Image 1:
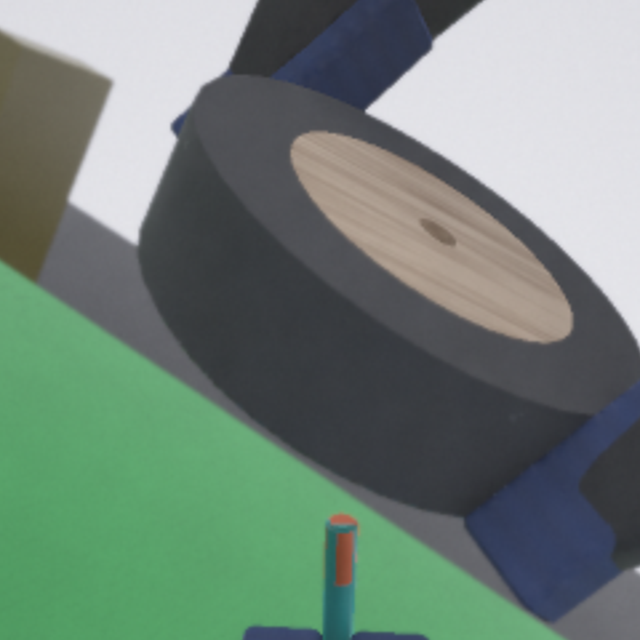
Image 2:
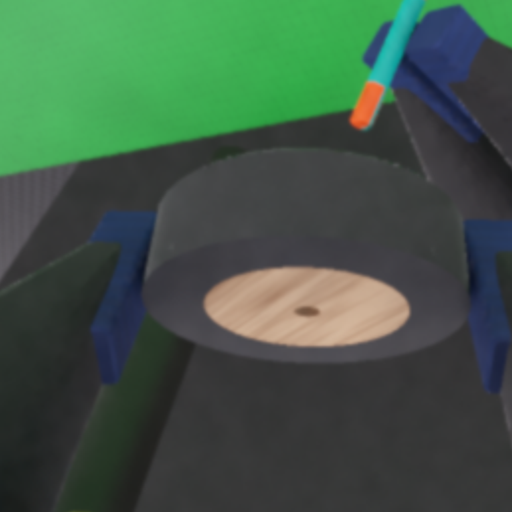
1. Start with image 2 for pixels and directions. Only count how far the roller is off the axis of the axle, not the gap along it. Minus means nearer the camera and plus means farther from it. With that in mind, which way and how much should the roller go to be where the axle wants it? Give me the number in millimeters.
+2.1 mm
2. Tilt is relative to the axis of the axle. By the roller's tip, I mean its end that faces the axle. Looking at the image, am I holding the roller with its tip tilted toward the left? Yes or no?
Yes
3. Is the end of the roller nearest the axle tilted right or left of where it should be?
left
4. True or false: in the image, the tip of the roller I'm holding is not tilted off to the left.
False
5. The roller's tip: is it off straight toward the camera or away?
Away, by 22°.
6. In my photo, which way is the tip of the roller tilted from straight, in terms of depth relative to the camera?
Away from the camera
